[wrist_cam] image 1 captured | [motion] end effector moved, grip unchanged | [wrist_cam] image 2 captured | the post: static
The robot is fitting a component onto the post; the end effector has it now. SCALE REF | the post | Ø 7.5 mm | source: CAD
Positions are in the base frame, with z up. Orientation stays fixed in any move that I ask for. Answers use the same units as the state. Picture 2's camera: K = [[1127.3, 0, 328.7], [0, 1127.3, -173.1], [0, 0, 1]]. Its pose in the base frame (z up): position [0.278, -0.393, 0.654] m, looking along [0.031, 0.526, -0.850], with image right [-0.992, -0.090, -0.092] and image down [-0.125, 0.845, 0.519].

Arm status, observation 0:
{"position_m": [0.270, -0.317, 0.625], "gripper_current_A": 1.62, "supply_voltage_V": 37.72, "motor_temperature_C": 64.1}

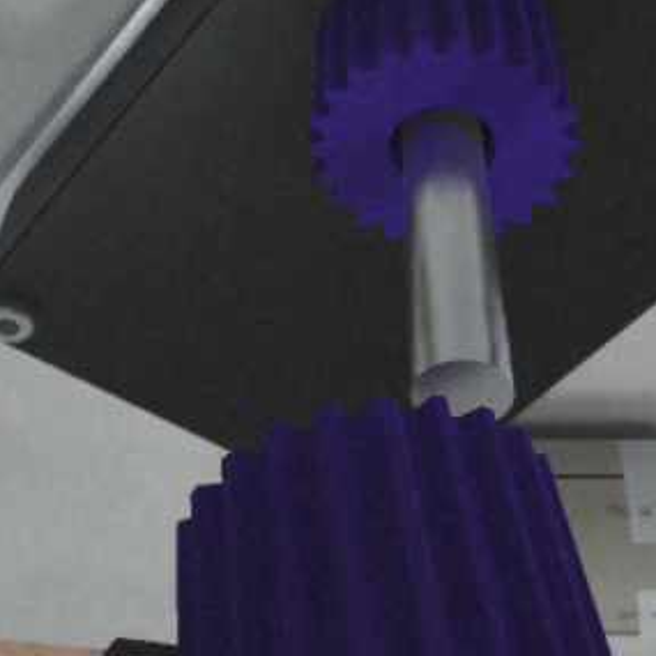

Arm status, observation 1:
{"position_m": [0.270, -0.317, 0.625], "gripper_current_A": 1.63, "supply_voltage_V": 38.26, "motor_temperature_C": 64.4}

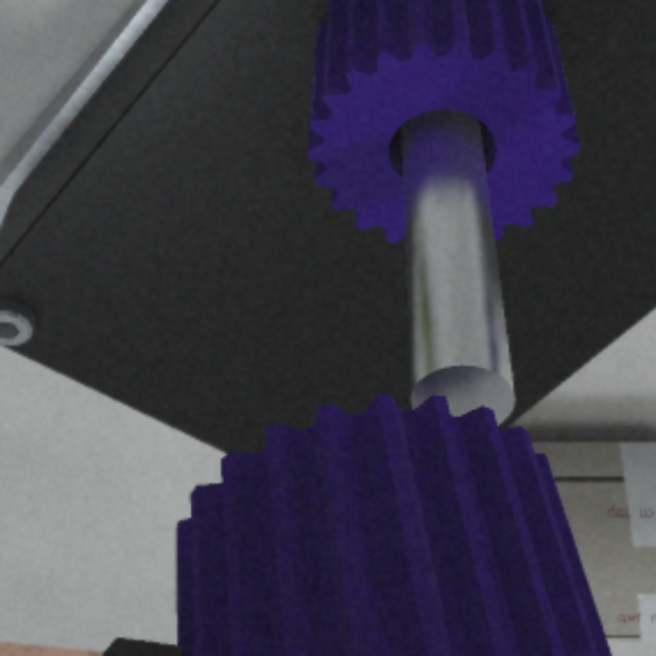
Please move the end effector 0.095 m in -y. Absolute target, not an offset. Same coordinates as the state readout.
[0.270, -0.412, 0.625]
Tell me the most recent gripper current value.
1.63 A
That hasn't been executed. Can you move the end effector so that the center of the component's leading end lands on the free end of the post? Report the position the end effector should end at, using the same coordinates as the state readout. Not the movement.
[0.264, -0.317, 0.615]
